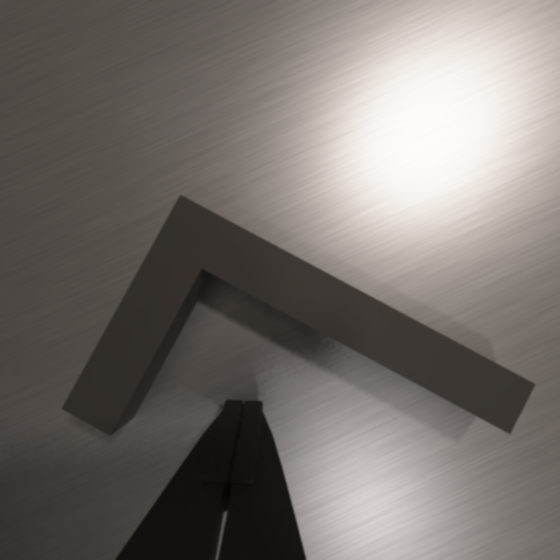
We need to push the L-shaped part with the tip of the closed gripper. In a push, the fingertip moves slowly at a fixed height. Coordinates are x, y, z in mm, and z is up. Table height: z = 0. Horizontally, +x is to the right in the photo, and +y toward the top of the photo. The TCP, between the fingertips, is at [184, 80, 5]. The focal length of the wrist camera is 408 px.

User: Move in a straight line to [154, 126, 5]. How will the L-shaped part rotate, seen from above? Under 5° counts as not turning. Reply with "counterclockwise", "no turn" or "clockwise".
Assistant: clockwise

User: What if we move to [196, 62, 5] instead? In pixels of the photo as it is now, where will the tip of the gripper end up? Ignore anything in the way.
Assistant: [284, 478]

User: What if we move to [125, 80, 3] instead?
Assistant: [44, 409]
